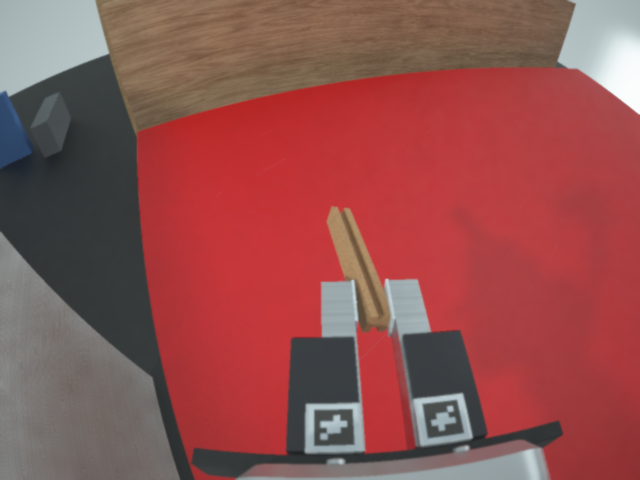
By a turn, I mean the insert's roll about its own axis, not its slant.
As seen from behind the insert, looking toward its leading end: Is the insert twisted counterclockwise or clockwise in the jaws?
clockwise
